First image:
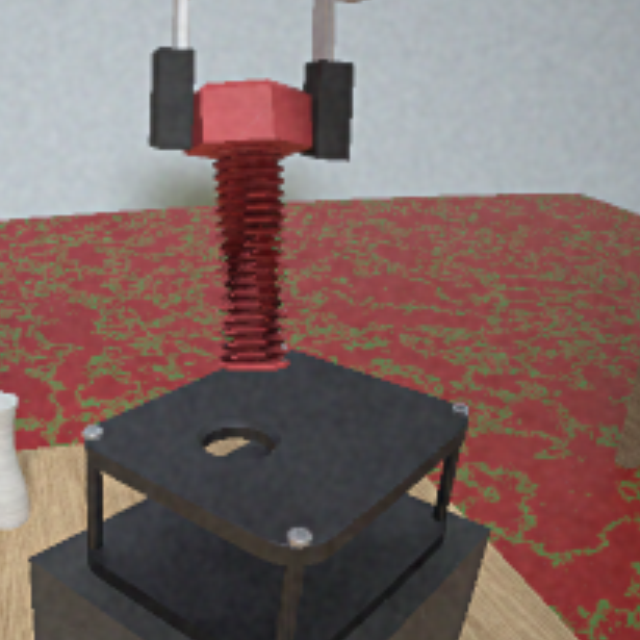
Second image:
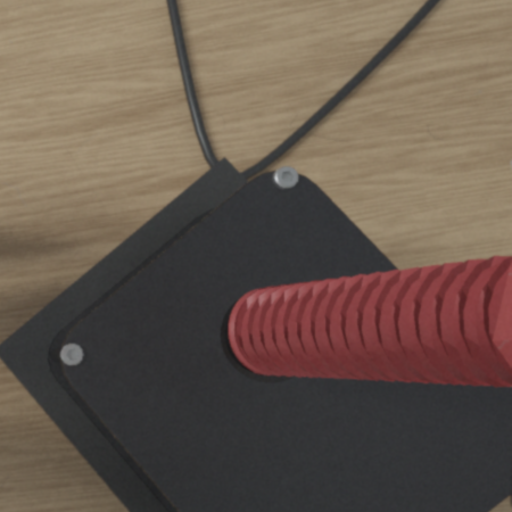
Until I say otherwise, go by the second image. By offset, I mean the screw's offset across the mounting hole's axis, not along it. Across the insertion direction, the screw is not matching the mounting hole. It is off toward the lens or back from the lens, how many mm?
Toward the lens, 13.5 mm.

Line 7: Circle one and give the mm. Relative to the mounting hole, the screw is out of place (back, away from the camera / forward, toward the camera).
Forward, toward the camera, 13.5 mm

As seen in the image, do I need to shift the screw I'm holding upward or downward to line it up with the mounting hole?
downward

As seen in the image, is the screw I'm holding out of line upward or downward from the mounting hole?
upward

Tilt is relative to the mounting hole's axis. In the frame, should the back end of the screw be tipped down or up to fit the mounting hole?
up

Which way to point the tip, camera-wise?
Away from the camera.

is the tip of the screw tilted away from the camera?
no

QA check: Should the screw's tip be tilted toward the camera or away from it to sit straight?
The tip should be tilted 18° away from the camera.
